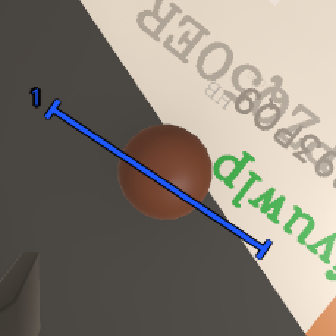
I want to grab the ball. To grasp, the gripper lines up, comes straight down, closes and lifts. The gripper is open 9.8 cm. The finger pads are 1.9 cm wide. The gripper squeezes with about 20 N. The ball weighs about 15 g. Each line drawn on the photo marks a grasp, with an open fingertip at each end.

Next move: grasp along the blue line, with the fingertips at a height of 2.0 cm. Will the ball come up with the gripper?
Yes.
